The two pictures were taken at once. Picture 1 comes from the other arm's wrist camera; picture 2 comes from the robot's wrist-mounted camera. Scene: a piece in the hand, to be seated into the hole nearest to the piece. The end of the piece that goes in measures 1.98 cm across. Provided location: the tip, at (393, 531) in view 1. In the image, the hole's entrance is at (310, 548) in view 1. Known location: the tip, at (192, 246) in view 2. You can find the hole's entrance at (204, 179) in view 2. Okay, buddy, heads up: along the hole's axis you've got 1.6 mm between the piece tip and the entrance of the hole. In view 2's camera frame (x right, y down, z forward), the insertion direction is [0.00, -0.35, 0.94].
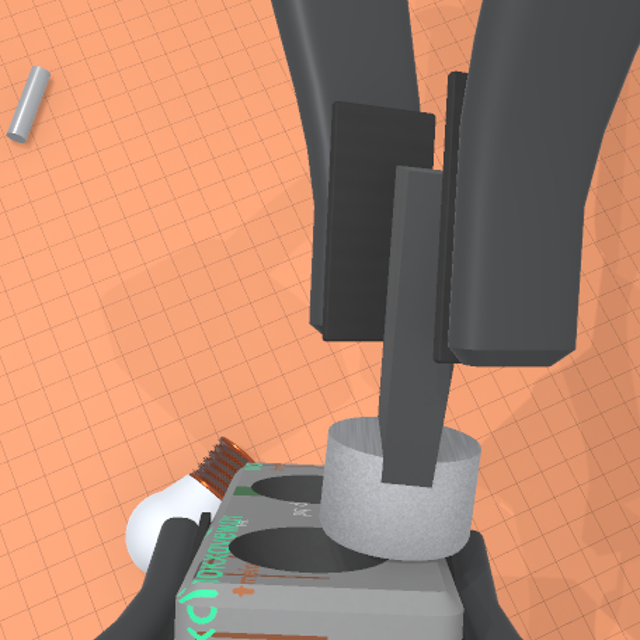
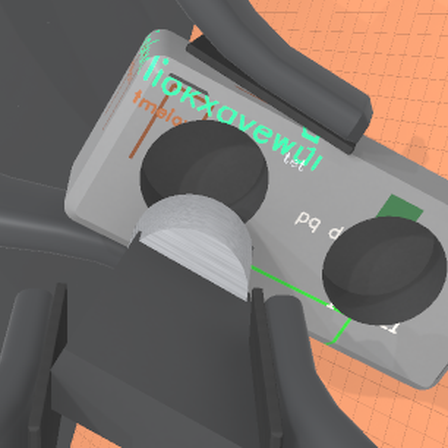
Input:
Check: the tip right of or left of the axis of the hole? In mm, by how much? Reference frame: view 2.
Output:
Left, 2.4 mm
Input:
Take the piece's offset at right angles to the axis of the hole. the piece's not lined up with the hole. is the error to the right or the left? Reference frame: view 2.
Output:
to the left
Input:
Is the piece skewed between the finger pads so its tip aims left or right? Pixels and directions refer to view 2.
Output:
Right
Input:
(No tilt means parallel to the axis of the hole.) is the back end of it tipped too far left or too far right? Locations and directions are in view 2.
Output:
left
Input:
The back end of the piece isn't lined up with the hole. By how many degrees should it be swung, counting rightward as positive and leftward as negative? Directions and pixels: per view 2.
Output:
+7°
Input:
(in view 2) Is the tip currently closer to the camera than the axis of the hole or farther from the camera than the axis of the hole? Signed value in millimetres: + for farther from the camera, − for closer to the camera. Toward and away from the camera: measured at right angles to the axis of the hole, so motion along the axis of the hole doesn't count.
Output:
11.2
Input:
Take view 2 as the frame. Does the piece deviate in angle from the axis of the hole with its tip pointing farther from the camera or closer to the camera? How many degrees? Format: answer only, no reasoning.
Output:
Farther, 1°
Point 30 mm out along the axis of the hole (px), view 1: (321, 313)
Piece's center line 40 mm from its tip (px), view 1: (430, 228)
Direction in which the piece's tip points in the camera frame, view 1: [-0.11, 0.98, 0.18]
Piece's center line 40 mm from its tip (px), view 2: (156, 394)
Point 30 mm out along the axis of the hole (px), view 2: (209, 274)
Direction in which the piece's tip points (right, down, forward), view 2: [0.13, -0.35, 0.93]
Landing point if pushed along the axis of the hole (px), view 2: (192, 241)
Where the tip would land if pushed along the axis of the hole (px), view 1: (392, 543)
